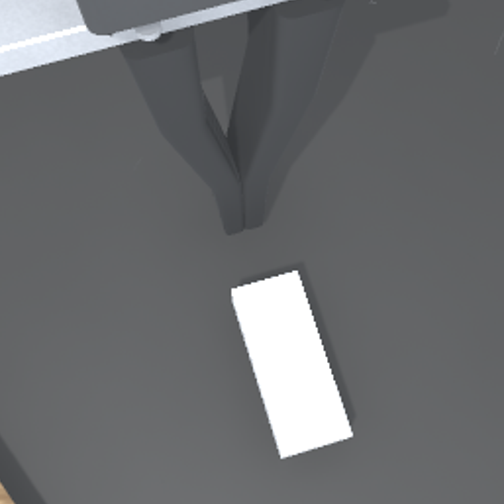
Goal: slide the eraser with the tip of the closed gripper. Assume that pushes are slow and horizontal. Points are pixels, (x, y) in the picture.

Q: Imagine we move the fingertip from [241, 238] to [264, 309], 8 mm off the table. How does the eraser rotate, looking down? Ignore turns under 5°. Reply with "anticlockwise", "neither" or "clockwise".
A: neither
